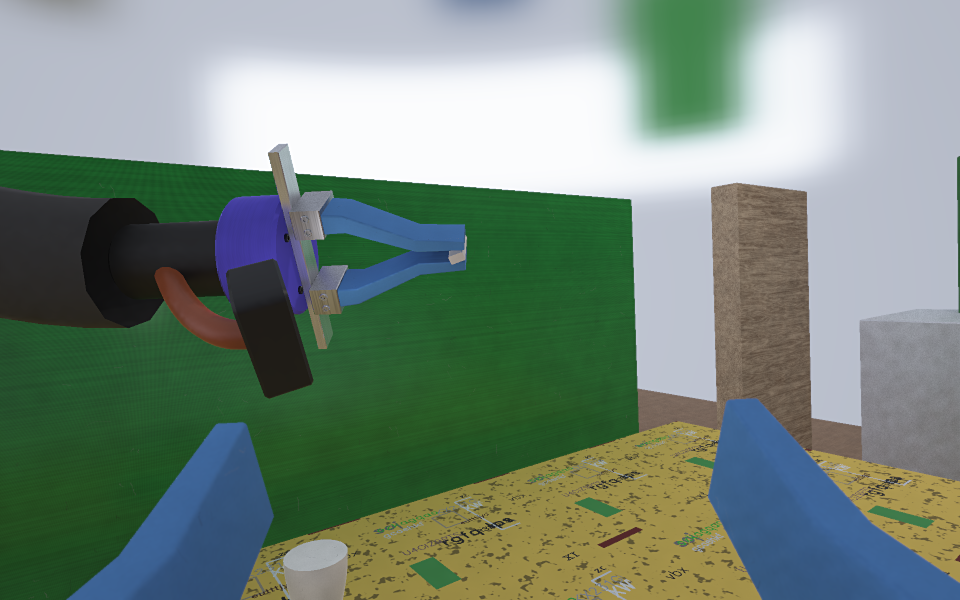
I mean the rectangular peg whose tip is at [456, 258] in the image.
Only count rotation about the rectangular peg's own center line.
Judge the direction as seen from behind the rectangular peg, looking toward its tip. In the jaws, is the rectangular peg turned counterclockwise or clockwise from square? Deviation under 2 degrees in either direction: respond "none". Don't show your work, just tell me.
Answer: Clockwise
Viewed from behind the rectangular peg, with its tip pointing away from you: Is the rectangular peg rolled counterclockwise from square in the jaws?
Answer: No
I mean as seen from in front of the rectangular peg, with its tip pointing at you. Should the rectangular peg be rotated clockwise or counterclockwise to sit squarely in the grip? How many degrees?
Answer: 19.4 degrees clockwise
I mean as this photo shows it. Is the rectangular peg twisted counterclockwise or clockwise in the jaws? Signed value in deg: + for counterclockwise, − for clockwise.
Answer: 19.4
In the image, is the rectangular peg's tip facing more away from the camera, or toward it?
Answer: Toward
